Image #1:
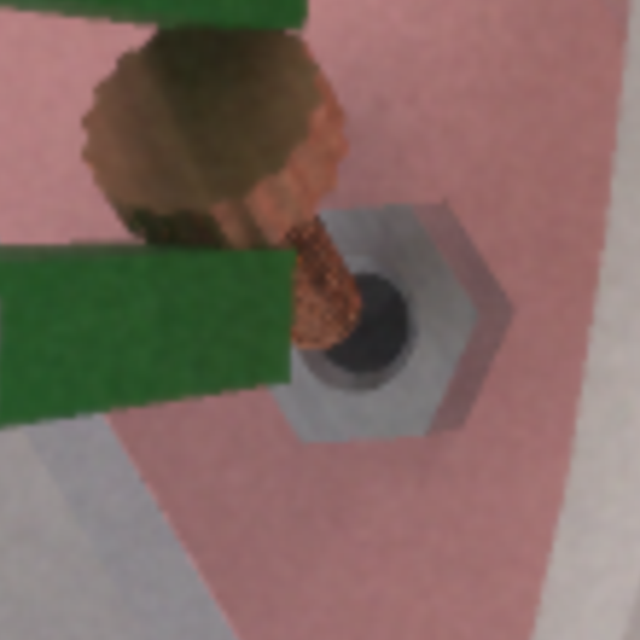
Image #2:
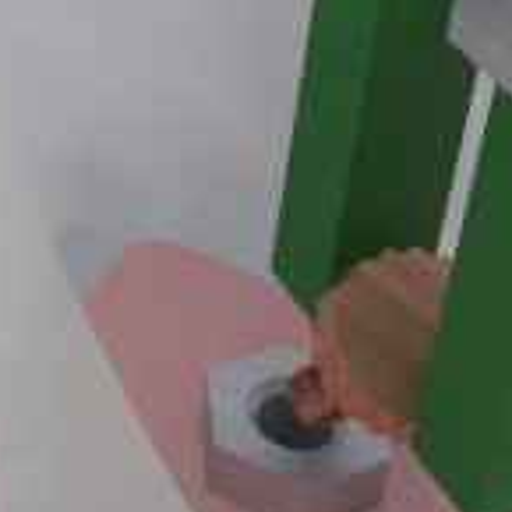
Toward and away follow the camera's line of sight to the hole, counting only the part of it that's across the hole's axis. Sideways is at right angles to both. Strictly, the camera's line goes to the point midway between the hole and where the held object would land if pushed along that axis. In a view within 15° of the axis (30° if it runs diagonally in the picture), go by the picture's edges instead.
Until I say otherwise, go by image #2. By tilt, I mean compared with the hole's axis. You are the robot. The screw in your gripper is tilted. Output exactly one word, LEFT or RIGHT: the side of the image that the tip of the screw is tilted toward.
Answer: LEFT

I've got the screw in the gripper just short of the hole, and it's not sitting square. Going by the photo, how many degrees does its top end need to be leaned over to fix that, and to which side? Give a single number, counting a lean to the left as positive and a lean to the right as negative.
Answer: 17°

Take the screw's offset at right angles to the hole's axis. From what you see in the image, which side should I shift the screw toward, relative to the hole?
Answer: The left

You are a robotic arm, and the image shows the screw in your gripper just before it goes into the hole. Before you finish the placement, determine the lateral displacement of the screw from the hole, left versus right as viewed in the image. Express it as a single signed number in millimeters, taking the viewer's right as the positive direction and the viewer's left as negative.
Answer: +1.5 mm

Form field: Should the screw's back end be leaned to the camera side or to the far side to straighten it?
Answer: The back end should be leaned 29° to the far side.
